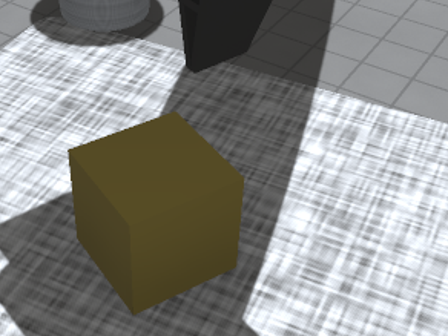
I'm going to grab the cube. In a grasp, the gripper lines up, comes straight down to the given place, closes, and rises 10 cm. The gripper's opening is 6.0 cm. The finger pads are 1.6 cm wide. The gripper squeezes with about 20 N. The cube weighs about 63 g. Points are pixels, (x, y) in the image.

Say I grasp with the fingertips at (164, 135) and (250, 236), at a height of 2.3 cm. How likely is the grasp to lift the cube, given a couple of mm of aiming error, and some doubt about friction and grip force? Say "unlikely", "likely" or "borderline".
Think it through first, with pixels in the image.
Way in: clear.
The fingers overlap it by 1.9 cm from their tips.
Width at the pads: 4.1 cm
Once gripped, the pads press on it head-on.
Weight: about 63 g
Center of mass: (154, 210), 1.9 cm horizontally from the middle of where it's gripped
The pads can hold that.
Answer: likely
